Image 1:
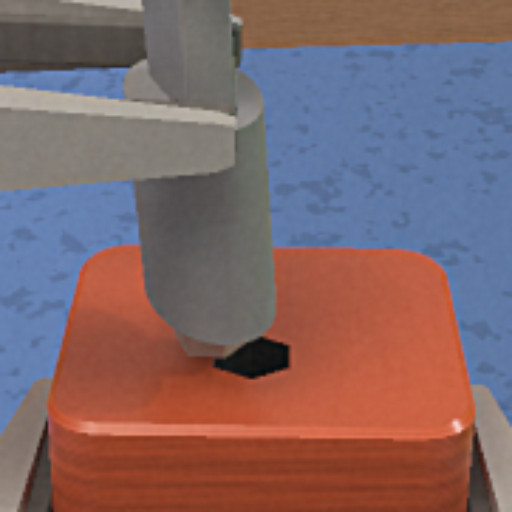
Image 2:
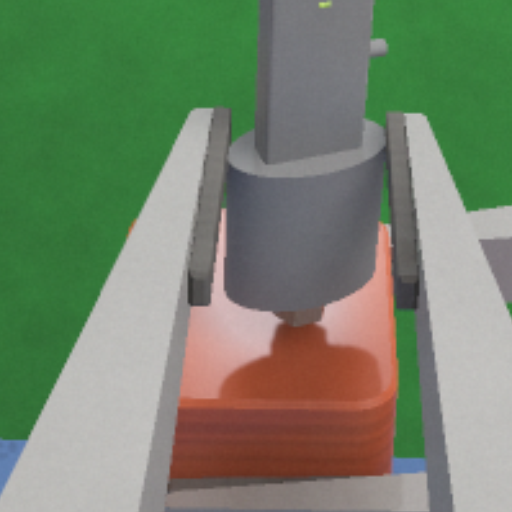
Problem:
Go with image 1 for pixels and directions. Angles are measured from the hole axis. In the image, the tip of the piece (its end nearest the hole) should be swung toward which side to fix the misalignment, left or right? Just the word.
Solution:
left

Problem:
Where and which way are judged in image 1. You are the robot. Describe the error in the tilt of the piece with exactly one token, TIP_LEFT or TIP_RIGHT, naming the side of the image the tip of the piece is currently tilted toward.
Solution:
TIP_RIGHT

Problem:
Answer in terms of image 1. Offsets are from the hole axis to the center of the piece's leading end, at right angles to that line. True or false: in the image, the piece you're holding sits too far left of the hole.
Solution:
True

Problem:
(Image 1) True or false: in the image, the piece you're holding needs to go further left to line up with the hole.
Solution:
False

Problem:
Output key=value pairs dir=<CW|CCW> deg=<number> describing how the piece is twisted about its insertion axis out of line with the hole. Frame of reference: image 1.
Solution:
dir=CCW deg=21
